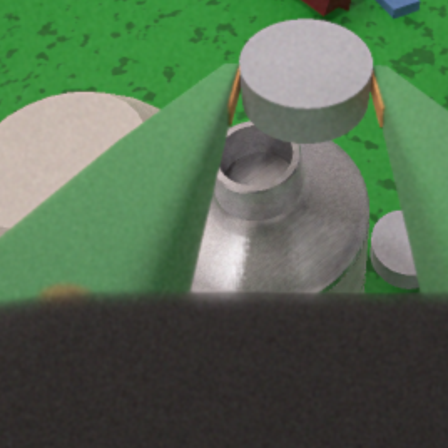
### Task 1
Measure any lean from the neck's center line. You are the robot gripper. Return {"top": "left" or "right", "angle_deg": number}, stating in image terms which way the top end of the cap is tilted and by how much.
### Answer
{"top": "right", "angle_deg": 2}
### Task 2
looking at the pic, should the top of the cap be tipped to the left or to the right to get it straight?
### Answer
left
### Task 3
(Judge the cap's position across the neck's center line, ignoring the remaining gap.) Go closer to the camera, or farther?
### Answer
Farther.
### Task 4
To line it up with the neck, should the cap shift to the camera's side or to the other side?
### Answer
the other side
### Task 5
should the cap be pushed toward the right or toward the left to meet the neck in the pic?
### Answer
toward the left
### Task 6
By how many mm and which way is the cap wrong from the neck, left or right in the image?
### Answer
13.2 mm right
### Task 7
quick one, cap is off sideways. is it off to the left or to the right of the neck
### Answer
to the right
